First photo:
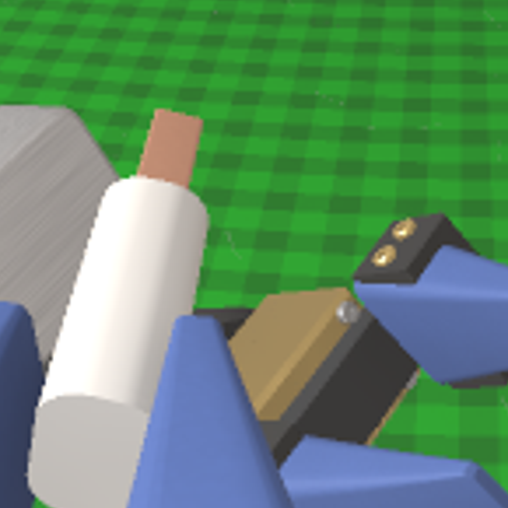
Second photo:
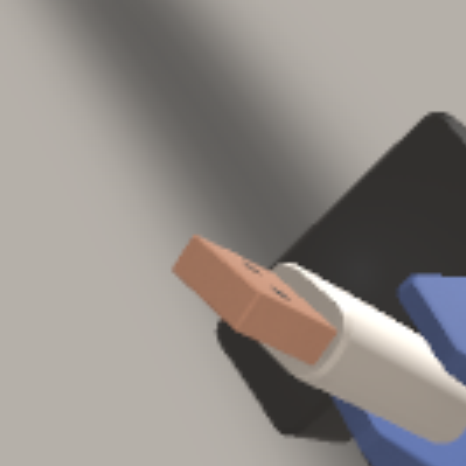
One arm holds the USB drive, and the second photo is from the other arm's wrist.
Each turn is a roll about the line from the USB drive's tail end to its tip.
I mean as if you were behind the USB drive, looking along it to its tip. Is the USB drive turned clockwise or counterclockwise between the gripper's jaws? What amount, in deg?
clockwise, 14 degrees
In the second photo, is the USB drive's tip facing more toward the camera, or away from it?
toward
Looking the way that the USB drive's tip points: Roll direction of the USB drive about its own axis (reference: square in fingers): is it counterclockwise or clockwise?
clockwise
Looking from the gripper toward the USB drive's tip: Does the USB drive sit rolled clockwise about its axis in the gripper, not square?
yes
